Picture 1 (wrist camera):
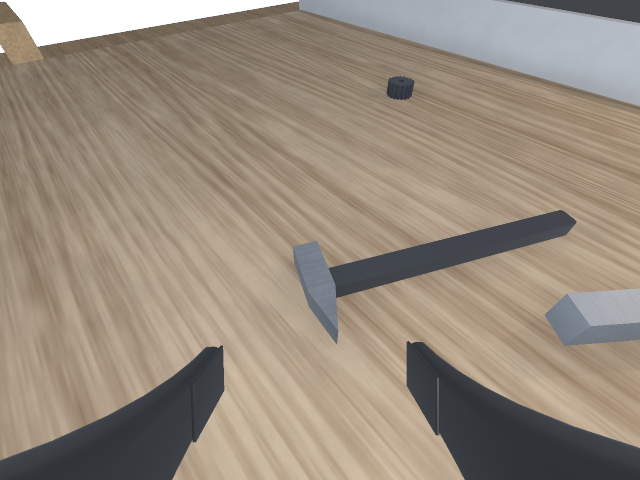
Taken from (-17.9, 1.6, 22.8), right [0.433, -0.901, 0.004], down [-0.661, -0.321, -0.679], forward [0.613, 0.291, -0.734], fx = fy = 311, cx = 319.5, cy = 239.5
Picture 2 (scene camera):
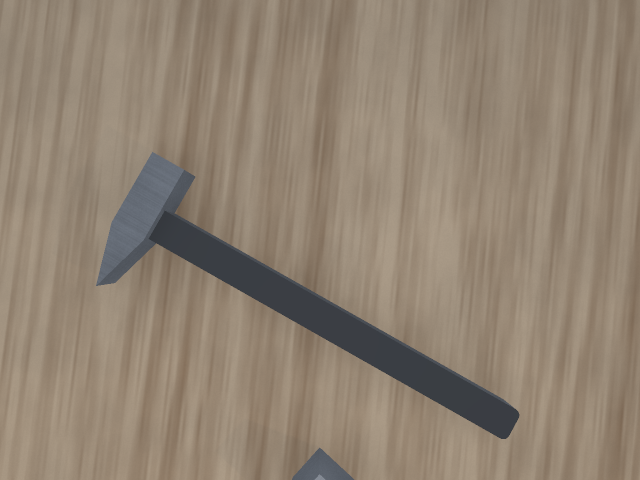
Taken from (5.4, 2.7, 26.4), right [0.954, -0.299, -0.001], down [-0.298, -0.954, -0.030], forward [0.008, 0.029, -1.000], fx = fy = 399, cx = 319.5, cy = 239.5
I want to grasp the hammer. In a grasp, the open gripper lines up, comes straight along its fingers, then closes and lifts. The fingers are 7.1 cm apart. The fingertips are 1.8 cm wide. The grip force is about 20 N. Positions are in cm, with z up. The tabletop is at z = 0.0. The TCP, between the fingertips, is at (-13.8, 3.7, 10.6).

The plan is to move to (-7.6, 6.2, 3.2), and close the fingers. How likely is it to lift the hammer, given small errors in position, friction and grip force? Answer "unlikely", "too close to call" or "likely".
unlikely

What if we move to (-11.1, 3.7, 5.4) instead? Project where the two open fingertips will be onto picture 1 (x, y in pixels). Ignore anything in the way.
(274, 358) and (400, 355)

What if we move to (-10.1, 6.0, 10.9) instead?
(231, 272) and (380, 269)

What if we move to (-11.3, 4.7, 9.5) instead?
(245, 319) and (395, 316)

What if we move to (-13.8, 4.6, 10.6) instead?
(205, 357) and (385, 353)
